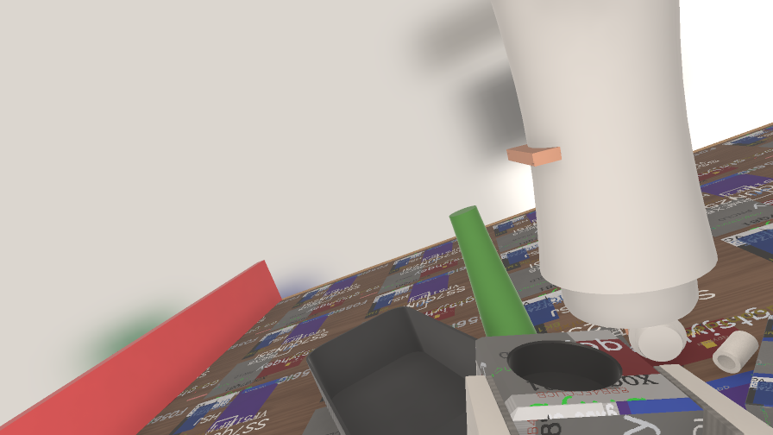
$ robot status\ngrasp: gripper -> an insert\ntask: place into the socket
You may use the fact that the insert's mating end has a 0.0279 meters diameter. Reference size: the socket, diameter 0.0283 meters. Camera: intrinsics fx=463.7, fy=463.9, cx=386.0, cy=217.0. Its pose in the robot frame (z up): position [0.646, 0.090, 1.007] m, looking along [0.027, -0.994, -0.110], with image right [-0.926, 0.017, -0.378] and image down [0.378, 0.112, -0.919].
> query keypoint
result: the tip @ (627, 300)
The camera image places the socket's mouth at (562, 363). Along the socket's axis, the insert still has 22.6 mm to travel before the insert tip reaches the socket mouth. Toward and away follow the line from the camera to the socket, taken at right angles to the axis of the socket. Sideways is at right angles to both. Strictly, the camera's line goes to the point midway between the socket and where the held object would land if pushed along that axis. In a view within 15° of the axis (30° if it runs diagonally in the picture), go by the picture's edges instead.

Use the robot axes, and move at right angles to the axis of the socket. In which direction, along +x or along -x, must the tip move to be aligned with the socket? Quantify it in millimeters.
+x, 8 mm
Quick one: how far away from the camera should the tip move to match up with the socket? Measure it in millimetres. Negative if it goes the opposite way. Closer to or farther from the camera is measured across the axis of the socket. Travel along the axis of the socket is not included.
+10
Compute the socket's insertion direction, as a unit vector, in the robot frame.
[0.32, -0.04, -0.95]
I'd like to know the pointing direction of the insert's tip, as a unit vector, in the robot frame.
[0.14, -0.09, -0.99]
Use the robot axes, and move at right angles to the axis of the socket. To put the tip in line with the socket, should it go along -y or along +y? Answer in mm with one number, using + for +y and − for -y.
-16
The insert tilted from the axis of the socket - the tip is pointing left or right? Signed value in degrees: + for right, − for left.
+9
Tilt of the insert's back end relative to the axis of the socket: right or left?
Left
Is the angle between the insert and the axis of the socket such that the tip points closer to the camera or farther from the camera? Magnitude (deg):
Farther, 7 deg
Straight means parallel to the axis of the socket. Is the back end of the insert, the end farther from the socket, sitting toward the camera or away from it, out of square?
Toward the camera
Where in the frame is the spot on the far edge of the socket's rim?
(565, 341)
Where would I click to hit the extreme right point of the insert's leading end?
(694, 297)
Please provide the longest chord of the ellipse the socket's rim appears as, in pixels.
111 px
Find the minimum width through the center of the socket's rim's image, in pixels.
47 px
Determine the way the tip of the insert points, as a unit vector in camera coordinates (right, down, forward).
[0.24, 0.95, 0.20]
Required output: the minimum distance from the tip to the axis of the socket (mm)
18 mm
